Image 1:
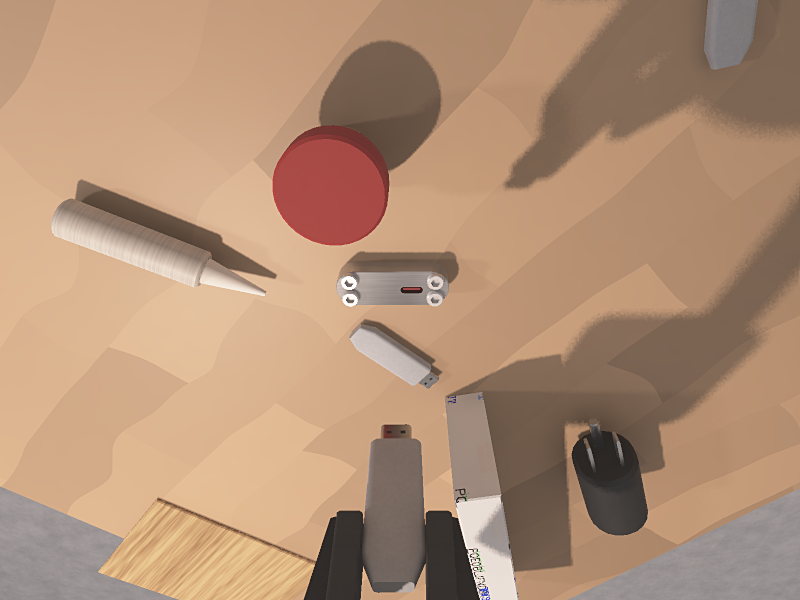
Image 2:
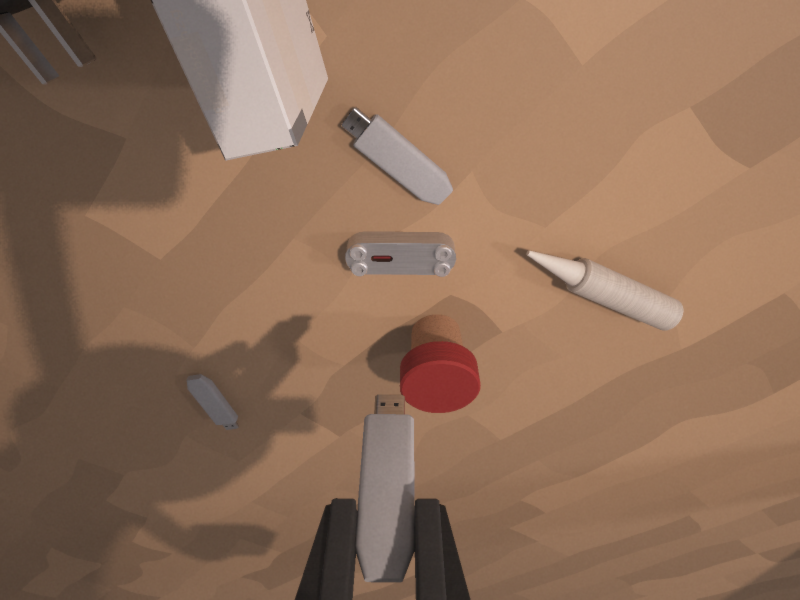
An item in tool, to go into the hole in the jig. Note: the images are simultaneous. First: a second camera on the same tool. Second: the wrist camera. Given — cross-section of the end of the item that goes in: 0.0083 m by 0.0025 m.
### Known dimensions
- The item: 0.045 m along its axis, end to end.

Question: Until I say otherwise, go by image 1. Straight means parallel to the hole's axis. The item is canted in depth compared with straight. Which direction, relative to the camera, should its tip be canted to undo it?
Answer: Toward the camera

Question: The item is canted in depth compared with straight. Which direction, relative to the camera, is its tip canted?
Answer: Away from the camera

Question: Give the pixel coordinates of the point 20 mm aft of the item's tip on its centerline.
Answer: [395, 484]

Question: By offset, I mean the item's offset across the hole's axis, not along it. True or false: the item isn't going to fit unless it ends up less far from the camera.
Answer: True

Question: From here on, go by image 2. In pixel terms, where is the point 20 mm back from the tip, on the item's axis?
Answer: [387, 465]

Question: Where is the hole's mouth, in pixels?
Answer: [381, 258]

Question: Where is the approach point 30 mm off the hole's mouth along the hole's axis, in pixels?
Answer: [378, 308]

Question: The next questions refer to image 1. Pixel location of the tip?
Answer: [396, 427]

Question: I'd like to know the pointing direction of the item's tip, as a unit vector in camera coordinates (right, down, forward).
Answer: [-0.01, -0.45, 0.89]

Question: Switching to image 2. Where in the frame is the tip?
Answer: [389, 396]

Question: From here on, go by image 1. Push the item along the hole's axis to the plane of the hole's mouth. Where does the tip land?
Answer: [399, 294]

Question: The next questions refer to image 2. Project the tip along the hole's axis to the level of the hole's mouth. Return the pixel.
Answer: [394, 255]

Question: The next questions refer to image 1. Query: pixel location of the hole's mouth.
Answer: [411, 290]

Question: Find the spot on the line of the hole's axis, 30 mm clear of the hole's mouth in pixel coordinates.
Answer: [412, 336]

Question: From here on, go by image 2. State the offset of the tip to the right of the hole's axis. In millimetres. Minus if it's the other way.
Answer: 4.7

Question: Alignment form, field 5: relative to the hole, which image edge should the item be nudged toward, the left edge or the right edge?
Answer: Left edge
